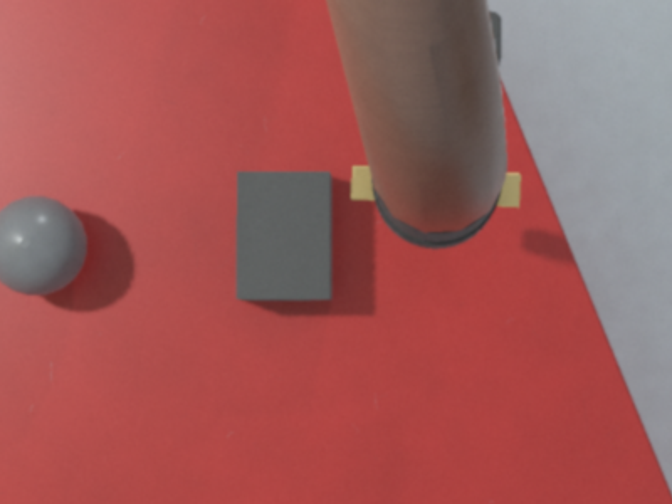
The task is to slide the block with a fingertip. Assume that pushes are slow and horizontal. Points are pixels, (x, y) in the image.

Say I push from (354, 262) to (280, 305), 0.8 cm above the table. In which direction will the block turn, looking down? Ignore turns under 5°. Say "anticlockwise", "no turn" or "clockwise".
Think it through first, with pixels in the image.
In the image, it goes mostly left.
The center of mass is at (284, 236).
The push's line passes below the center of mass.
Pushing left, below the center of mass, turns it clockwise.
Answer: clockwise
